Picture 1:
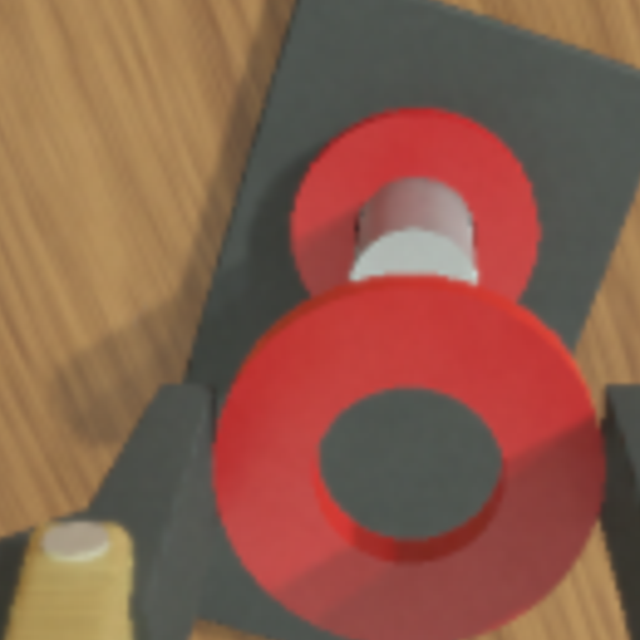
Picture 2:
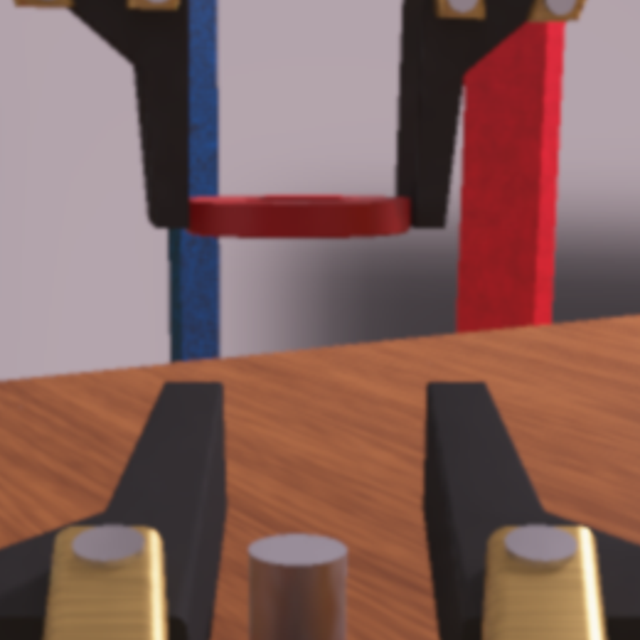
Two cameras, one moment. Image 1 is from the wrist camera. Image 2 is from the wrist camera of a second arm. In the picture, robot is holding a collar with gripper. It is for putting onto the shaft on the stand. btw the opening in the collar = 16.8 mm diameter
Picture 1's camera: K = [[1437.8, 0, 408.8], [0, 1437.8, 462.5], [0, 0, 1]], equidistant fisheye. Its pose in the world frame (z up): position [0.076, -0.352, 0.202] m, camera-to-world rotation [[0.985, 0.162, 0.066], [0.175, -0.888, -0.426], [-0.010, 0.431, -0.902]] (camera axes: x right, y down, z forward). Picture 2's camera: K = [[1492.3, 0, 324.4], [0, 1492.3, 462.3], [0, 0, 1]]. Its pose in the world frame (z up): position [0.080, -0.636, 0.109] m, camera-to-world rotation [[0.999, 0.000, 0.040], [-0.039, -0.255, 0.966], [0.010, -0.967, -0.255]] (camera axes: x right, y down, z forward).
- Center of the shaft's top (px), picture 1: (413, 291)
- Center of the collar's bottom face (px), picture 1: (409, 455)
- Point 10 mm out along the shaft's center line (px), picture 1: (413, 318)
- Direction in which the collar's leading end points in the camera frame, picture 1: [0.01, -0.39, 0.92]
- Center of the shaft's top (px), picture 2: (297, 549)
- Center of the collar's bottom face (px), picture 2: (297, 231)
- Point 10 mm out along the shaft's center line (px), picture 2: (298, 489)
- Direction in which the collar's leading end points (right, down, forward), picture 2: [0.00, 0.98, 0.21]
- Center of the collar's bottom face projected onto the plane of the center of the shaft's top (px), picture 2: (295, 546)
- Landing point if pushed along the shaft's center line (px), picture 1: (413, 279)

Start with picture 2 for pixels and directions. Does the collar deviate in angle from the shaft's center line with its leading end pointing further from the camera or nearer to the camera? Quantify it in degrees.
3° nearer

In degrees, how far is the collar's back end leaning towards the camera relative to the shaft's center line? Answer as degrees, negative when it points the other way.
-3

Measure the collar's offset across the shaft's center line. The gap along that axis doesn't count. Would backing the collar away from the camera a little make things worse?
Yes

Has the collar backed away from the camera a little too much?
Yes

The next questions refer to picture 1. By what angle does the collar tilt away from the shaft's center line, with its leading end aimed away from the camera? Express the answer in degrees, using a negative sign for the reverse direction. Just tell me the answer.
3
